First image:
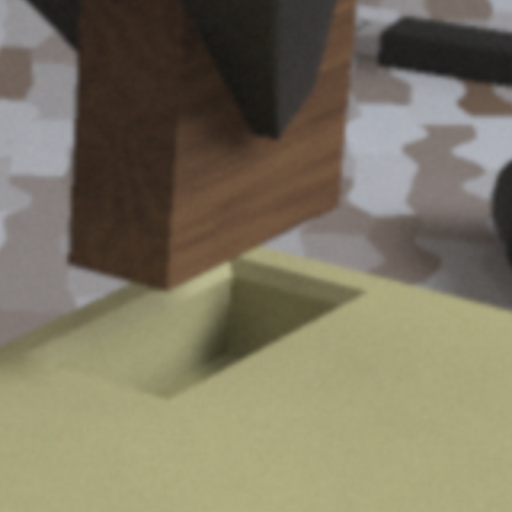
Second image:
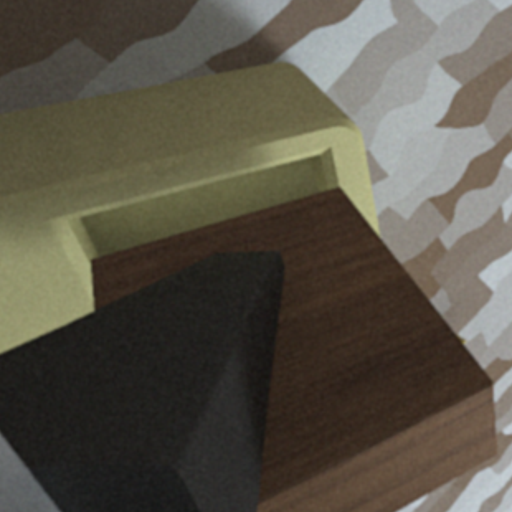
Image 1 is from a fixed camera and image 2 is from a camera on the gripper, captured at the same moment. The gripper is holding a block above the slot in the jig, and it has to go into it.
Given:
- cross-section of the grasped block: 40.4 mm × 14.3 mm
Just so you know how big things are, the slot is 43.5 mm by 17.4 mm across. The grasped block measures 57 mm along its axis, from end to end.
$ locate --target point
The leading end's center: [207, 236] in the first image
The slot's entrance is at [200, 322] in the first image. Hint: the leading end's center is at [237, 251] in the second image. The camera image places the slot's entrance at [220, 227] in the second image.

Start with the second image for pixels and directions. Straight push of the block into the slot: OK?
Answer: Yes. It's lined up and straight, so guide it straight in.
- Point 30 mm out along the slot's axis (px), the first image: [216, 90]
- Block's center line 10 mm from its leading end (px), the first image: [212, 159]
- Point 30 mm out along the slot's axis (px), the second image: [256, 316]
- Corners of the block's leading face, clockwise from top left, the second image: [90, 258], [339, 185], [352, 246], [124, 324]
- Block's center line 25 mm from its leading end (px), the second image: [271, 334]
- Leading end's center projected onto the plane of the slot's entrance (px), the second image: [225, 223]
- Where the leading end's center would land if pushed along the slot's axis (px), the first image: [201, 319]
